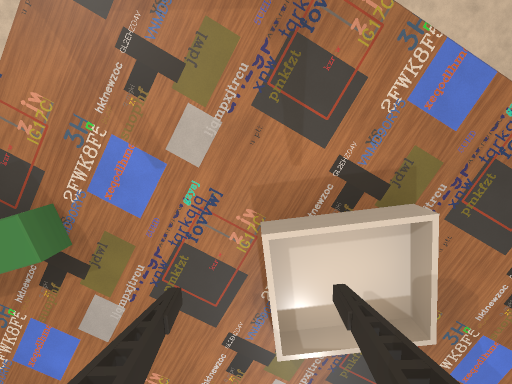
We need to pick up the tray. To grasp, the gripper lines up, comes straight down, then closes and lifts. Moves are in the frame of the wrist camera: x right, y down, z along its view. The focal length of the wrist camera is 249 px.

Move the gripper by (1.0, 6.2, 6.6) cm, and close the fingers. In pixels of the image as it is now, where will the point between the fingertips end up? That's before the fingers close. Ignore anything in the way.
(270, 339)

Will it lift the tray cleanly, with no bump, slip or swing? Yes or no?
No
